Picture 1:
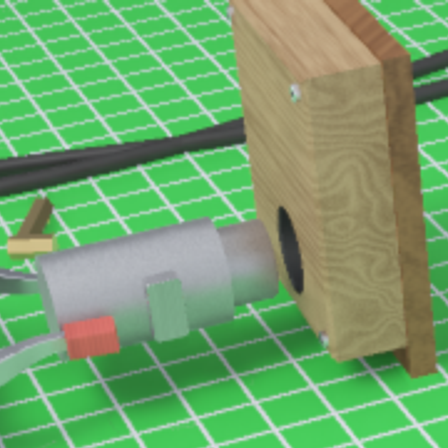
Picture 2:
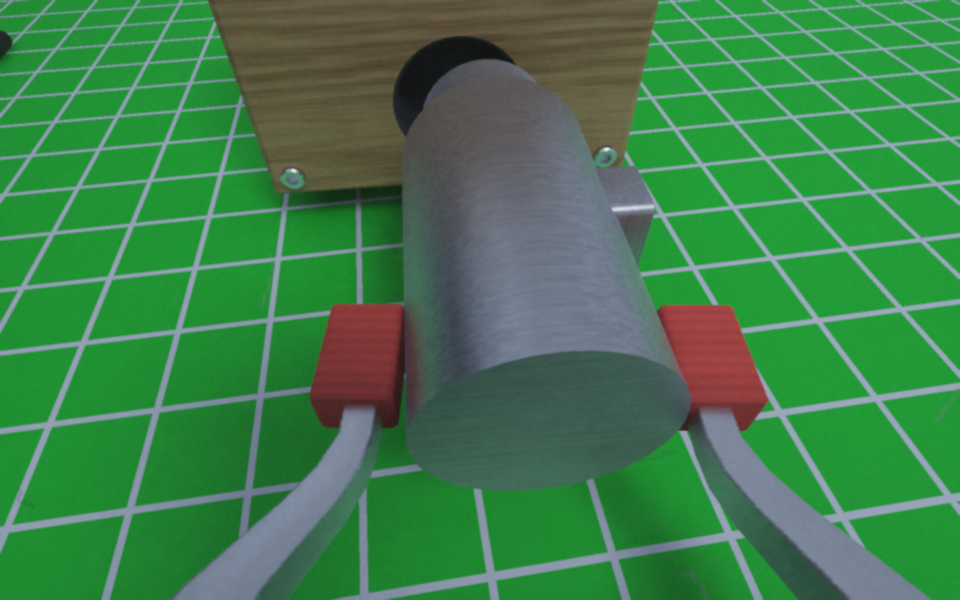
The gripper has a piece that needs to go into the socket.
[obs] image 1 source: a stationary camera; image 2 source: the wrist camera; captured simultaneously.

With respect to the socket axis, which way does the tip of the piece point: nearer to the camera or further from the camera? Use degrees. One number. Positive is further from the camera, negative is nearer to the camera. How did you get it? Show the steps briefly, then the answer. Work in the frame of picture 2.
If it were straight, the piece would be seen about 30° from end-on
It's seen about 31° from end-on
Its rear end leans 31 - 30 = 1° further from the camera, so its tip points nearer to the camera
Answer: -1
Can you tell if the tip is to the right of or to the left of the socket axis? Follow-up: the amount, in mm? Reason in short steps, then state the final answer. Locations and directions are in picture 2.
Tip at (483, 117), socket at (459, 104)
Gap along the axis ≈ 8.0 mm
Pushed straight in, it lands at (479, 97)
Its miss has a component of 20.4 px to the right
Scale that way ≈ 4.95 px/mm
Offset = 20.4 / 4.95 = 4.1 mm
Answer: right, 4.1 mm
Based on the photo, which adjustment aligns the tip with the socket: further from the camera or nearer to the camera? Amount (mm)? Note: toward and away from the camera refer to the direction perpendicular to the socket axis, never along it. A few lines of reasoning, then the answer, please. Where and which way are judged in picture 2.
Picture 2: tip at (483, 117), socket at (459, 104)
Picture 1: tip at (267, 257), socket at (290, 250)
Let g be the gap along the axis, d the offset away from picture 2's camera, and s the offset to the right in picture 2
s ≈ 4.1 mm
In picture 2 it looks 3.1 mm out along the axis: 0.48 g + 0.88 d - 0.03 s = 3.1
In picture 1 it looks 7.0 mm out along the axis: 0.98 g + 0.06 d - 0.19 s = 7.0
Solving: g = 8.0 mm, d = -0.7 mm
Answer: further, 0.7 mm
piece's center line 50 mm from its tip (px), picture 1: (104, 296)
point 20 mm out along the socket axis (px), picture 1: (226, 264)
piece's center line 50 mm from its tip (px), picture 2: (524, 319)
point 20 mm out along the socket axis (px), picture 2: (468, 160)
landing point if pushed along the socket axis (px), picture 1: (293, 251)
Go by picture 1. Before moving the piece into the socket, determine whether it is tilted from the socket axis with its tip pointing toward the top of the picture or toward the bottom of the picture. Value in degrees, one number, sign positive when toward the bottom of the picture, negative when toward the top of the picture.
-1
